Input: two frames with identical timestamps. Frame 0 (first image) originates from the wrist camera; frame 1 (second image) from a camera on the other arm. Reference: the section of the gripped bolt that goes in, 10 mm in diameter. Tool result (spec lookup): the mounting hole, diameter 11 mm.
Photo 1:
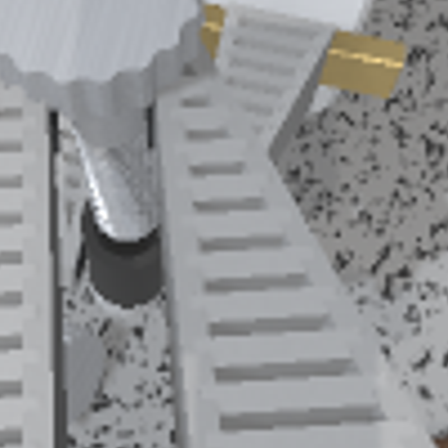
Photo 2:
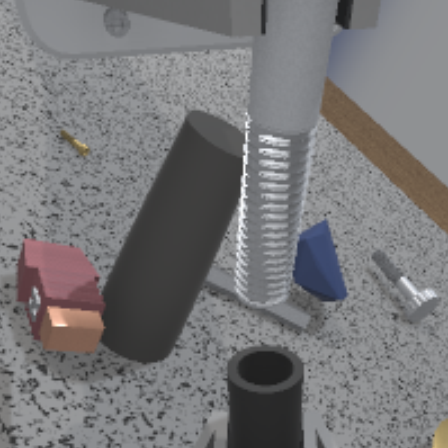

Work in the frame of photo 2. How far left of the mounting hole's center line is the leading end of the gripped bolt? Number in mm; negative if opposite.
1
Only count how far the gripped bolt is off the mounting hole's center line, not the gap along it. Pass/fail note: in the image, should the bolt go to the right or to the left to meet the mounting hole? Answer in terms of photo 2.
To the right
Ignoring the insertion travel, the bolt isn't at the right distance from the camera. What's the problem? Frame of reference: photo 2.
It's too far from the camera.
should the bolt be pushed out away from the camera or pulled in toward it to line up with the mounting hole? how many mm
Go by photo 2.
pulled in toward the camera, 2 mm
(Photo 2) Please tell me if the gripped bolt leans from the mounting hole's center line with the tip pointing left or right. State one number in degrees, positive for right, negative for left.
-6
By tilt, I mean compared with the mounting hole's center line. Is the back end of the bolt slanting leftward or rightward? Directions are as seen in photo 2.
It slants rightward.
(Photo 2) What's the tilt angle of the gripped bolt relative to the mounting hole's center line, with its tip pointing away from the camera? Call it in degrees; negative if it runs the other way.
8
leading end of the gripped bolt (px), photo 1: (128, 210)
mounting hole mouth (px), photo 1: (127, 222)
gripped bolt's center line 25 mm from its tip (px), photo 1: (113, 132)
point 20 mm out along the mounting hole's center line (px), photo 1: (126, 189)
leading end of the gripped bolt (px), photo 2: (261, 292)
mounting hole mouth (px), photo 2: (265, 367)
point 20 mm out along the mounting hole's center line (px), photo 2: (265, 273)
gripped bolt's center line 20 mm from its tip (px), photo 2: (274, 185)
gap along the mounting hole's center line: 15 mm
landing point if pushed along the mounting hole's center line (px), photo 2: (261, 361)
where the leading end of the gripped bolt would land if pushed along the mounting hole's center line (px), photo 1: (128, 234)
